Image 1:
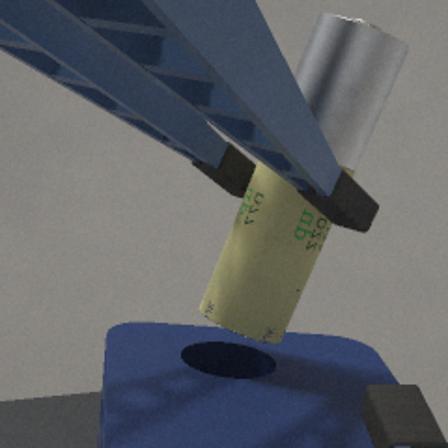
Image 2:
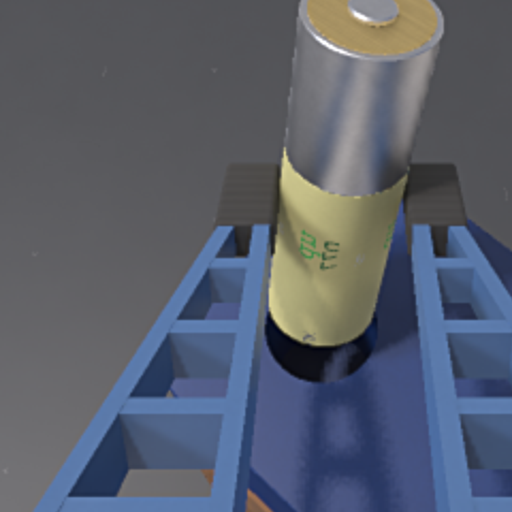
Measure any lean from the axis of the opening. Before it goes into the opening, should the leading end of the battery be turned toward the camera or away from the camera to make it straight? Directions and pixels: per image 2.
away
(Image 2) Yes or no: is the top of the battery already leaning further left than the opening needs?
no
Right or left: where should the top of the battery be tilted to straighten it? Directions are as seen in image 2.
left
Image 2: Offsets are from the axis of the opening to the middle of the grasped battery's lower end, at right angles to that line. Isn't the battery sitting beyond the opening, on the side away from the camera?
Yes
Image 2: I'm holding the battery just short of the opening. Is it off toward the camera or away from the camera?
It's off away from the camera.
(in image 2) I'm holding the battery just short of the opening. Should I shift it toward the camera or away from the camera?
I should shift it toward the camera.
